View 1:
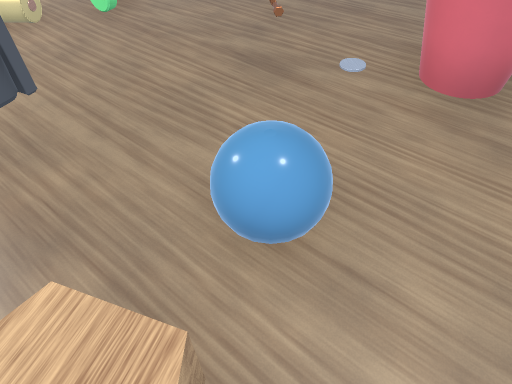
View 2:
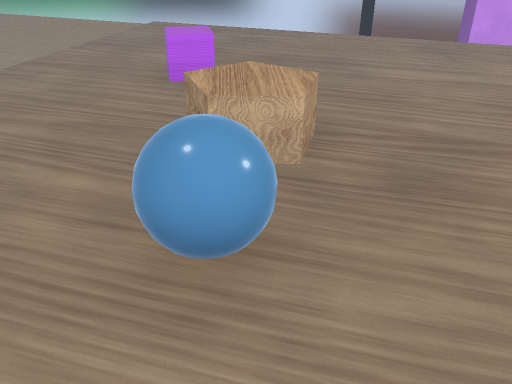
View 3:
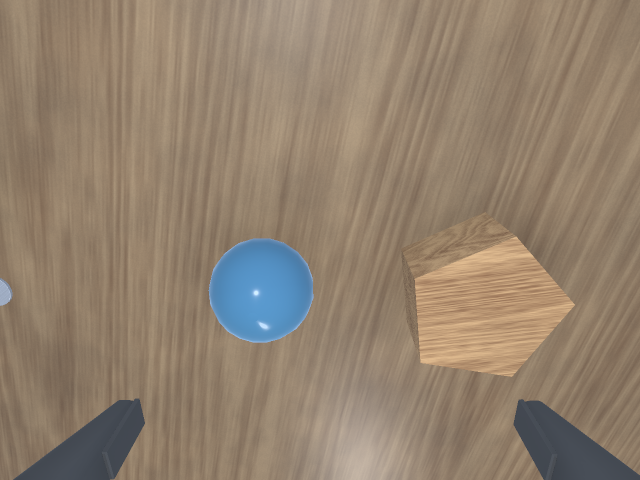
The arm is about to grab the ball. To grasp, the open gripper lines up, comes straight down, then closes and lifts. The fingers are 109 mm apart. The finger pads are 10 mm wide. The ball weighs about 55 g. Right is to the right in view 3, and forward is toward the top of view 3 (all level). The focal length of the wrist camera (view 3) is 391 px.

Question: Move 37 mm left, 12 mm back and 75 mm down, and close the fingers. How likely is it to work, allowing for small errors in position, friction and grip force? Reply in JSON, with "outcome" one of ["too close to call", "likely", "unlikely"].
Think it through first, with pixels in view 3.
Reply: Open fingertips: (139, 309) and (362, 308)
Their height above the table: 53 mm
Way in: clear.
The fingers overlap it by 3 mm from their tips.
They meet a corner or a slope.
That's too steep for friction to hold.
Answer: {"outcome": "unlikely"}

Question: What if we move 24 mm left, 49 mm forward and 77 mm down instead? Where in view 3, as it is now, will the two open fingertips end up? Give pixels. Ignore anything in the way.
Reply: (147, 187) and (398, 183)

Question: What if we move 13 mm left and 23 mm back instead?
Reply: (113, 466) and (459, 468)

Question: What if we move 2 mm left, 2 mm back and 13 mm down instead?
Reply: (154, 385) and (489, 385)

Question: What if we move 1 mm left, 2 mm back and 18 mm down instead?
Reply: (164, 374) and (486, 374)

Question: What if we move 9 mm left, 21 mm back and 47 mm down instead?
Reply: (178, 363) and (434, 363)
